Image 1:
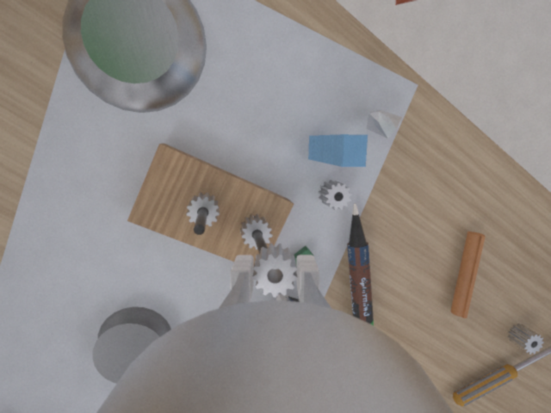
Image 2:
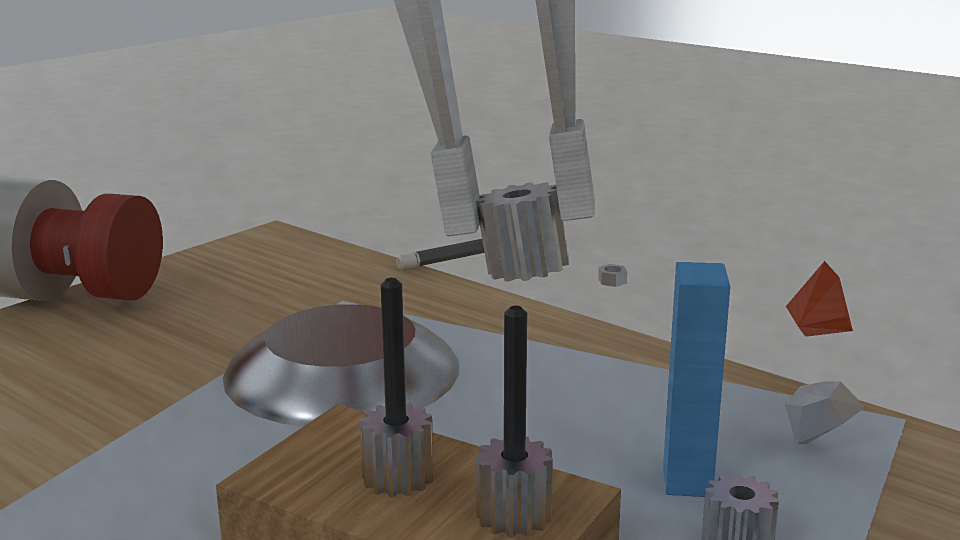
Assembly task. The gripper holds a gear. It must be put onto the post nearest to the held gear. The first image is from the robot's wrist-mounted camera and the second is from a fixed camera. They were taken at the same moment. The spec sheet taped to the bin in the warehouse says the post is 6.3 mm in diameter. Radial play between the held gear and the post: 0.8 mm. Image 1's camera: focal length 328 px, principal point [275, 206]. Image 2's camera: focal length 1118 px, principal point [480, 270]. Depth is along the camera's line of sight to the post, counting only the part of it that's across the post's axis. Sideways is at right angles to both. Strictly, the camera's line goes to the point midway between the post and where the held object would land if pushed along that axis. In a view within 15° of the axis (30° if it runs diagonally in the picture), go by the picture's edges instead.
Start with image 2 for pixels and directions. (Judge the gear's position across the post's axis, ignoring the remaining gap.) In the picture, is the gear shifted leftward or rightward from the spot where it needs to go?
It's shifted rightward.

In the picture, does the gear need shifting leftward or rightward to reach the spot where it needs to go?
It needs shifting leftward.

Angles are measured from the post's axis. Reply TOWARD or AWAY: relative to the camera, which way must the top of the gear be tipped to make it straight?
TOWARD

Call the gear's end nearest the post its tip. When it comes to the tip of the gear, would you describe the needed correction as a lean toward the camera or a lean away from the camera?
Away

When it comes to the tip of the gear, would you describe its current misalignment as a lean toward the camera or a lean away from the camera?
Toward

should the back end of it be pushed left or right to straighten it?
right
